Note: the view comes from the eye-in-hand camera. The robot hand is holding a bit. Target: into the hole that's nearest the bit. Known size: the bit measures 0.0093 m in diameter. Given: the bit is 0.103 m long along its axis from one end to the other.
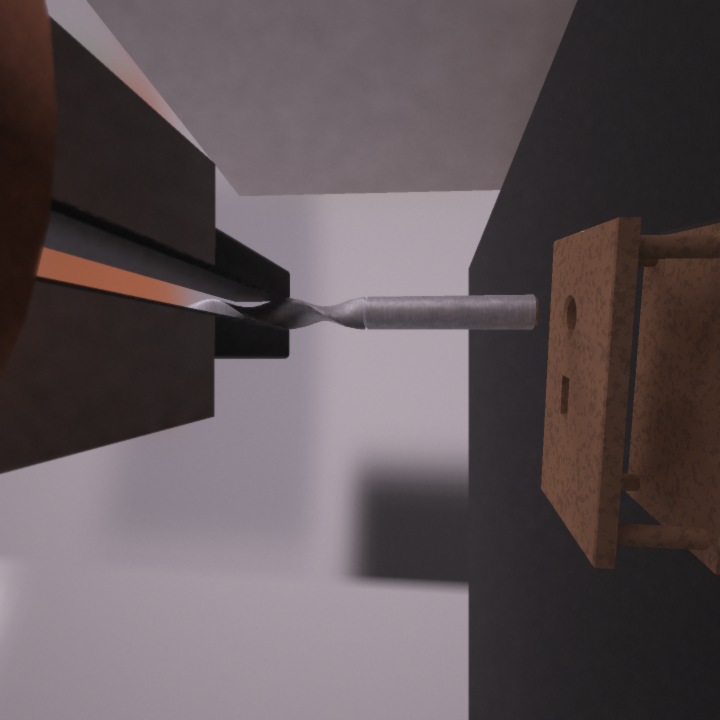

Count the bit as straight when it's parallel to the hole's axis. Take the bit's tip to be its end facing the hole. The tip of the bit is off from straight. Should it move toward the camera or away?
away

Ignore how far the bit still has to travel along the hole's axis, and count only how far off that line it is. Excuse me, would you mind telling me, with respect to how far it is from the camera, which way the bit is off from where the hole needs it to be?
Too far from the camera

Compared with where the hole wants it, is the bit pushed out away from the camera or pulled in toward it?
Pushed out

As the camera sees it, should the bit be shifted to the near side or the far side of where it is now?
the near side

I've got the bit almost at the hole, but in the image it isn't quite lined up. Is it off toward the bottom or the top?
top

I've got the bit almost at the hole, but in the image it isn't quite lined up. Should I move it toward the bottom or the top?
bottom
